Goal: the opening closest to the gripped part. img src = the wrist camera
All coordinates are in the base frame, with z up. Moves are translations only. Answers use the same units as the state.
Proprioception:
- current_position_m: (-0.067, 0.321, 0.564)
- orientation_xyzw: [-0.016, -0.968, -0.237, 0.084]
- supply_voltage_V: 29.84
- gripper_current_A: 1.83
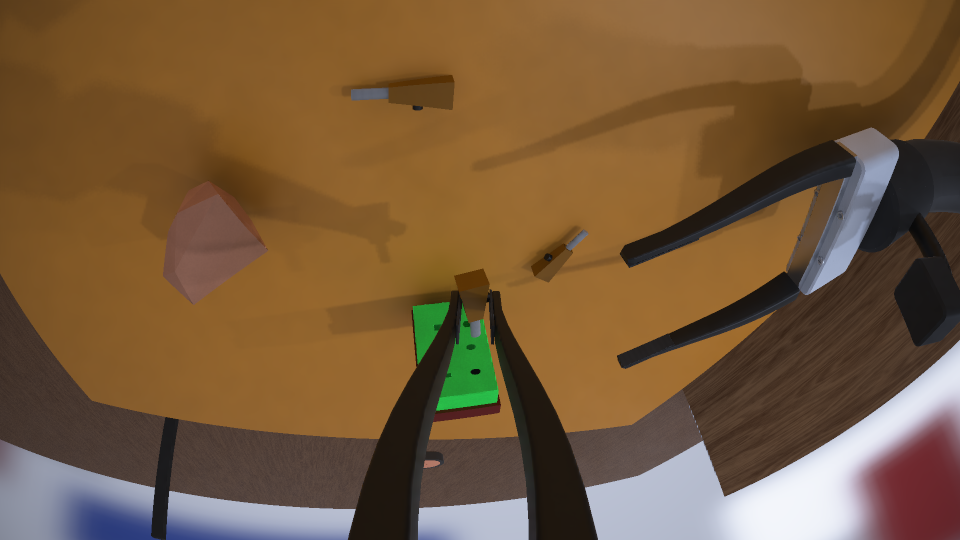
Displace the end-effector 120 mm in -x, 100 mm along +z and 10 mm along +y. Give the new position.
(-0.187, 0.331, 0.664)
